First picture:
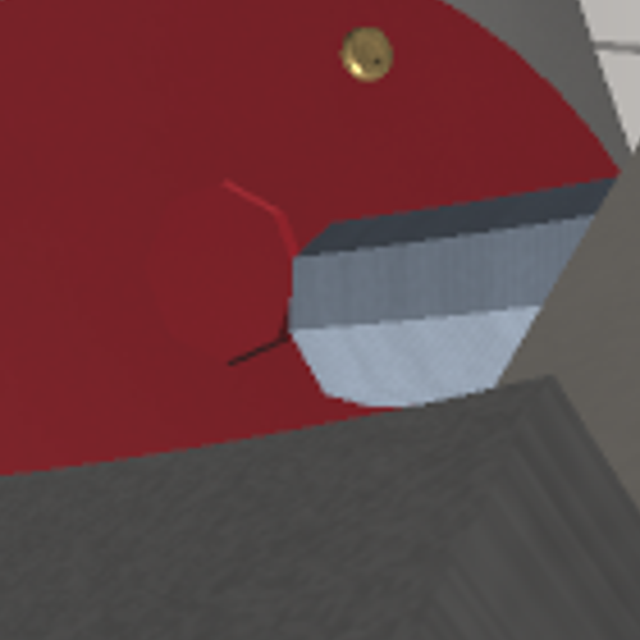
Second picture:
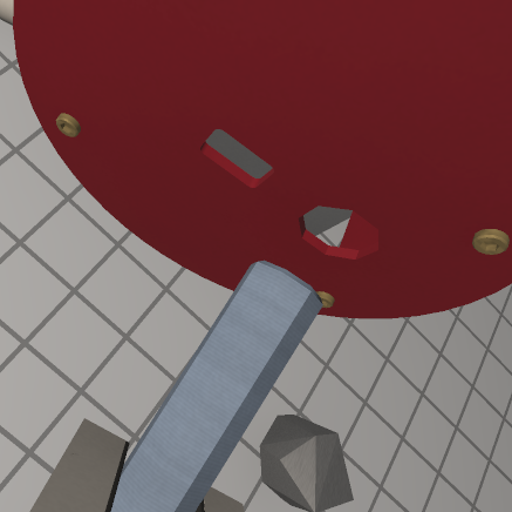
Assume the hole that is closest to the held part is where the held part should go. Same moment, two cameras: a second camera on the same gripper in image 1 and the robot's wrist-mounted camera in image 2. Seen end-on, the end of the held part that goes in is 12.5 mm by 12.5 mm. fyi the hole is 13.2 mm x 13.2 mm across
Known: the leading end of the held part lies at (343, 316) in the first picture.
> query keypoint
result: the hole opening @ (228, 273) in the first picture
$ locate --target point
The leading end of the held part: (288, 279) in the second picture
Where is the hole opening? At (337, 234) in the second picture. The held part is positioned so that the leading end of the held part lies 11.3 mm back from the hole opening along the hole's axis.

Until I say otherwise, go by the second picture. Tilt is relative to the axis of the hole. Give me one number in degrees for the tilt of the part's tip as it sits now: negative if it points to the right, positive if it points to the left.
-10.5°

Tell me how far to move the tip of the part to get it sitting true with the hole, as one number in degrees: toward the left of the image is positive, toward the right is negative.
10.5°

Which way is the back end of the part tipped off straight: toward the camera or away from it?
The back end is tipped away from the camera.

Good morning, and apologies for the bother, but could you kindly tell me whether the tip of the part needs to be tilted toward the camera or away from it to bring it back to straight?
Away

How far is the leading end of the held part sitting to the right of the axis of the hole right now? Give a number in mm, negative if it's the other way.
-4.8

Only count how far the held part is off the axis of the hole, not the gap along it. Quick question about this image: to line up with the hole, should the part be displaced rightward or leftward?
It should be displaced rightward.

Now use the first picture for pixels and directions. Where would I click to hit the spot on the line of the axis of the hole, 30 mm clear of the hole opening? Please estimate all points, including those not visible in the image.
(432, 280)

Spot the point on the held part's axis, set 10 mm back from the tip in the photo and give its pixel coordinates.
(451, 305)

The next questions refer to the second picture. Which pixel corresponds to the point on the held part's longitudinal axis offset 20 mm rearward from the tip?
(223, 384)

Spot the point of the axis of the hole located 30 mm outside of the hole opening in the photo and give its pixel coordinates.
(278, 394)

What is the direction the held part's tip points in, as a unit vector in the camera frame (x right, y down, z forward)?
[0.54, -0.84, 0.08]

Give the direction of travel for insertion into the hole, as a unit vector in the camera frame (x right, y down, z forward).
[0.41, -0.82, 0.40]

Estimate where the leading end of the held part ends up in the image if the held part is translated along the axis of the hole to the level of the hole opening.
(310, 226)

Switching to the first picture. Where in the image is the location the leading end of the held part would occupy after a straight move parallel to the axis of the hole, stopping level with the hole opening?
(275, 310)
